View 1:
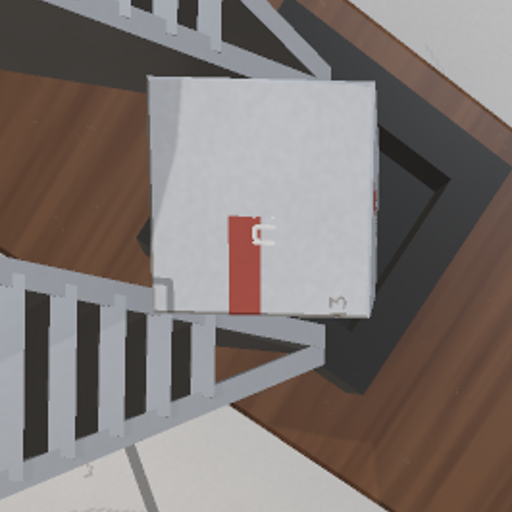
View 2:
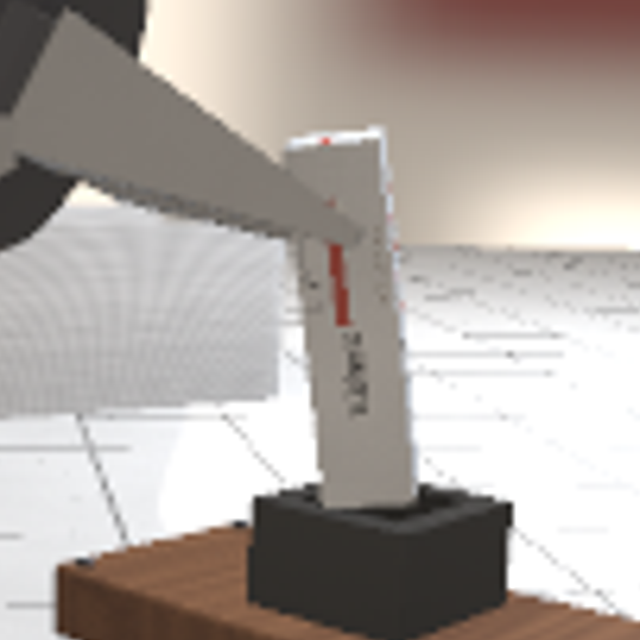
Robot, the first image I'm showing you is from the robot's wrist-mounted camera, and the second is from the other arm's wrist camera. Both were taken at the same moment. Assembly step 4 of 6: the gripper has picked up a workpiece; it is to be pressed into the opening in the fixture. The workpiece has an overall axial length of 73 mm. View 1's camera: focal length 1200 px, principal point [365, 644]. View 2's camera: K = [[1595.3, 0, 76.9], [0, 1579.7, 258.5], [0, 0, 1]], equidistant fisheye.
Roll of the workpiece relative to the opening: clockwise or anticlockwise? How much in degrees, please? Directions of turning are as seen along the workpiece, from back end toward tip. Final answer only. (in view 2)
anticlockwise, 33°
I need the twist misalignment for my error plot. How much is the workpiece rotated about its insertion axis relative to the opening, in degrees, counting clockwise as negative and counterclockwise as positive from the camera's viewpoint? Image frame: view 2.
33°
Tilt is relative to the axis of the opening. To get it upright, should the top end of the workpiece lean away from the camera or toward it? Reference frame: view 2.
away
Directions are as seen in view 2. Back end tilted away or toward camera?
toward
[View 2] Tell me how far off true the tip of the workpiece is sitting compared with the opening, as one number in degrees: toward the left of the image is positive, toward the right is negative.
-8°
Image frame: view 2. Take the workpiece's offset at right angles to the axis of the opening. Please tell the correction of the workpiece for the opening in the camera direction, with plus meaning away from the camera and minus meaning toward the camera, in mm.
+3.3 mm
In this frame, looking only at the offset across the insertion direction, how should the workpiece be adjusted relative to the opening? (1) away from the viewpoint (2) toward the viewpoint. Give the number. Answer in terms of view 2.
1
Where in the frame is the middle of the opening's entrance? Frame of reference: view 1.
[327, 202]
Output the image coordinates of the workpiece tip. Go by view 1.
[311, 225]
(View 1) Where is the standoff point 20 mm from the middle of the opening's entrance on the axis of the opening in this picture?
[342, 180]
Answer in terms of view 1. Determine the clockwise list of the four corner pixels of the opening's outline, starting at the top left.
[301, 65], [451, 179], [351, 332], [200, 225]
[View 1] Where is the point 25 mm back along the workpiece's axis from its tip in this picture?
[299, 219]
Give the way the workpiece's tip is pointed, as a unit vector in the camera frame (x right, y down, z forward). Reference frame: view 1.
[0.01, -0.31, 0.95]
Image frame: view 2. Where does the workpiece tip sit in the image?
[372, 492]
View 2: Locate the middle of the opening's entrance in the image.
[384, 499]
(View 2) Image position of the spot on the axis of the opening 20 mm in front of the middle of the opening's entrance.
[389, 405]
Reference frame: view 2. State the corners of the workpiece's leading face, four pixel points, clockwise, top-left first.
[331, 481], [419, 475], [415, 503], [322, 510]
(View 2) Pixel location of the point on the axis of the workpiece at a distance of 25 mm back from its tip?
[360, 374]
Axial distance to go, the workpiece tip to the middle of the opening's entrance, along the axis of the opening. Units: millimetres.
2.3 mm
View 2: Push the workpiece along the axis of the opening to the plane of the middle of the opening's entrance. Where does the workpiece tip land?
[371, 503]
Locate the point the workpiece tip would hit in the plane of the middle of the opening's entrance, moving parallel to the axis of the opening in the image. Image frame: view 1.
[310, 226]
